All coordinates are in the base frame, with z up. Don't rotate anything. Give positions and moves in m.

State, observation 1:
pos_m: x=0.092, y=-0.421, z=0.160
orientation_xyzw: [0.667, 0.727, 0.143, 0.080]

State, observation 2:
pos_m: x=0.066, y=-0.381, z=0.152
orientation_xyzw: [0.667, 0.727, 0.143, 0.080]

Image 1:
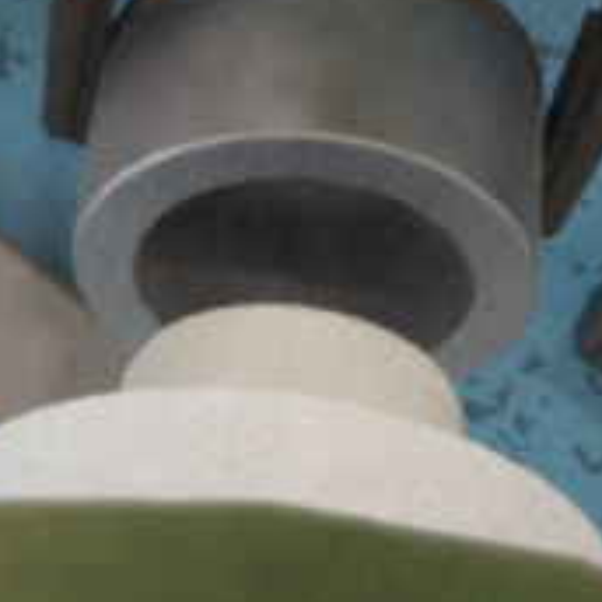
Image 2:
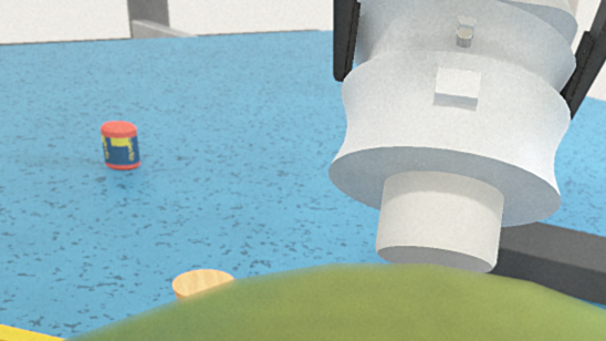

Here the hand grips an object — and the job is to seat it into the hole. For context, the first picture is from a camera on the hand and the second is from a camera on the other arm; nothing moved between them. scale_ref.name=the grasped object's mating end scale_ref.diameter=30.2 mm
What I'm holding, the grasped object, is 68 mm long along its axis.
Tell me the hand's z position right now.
0.152
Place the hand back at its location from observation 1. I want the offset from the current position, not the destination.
x=0.026, y=-0.040, z=0.008
